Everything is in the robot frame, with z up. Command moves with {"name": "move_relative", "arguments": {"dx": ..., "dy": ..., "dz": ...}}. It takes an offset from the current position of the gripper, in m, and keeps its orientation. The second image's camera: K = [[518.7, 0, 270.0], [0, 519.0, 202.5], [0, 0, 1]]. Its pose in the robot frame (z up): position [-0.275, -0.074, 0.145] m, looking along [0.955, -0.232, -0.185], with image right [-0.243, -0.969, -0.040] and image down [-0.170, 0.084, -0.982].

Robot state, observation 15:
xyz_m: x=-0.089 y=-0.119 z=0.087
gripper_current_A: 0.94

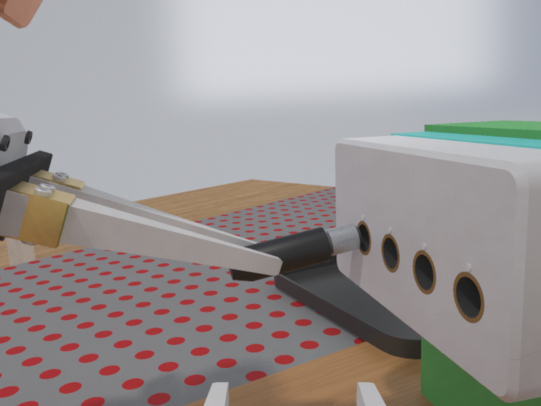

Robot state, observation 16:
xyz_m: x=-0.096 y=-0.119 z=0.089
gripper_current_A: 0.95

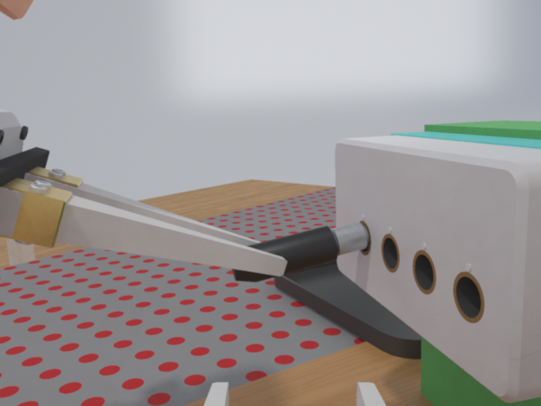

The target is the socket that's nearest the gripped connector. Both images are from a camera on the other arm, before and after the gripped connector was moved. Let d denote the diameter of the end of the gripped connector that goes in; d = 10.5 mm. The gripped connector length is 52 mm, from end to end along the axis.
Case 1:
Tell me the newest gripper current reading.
0.95 A
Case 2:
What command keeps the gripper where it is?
{"name": "move_relative", "arguments": {"dx": 0.000, "dy": 0.000, "dz": 0.000}}
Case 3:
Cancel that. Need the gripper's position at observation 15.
x=-0.089 y=-0.119 z=0.087
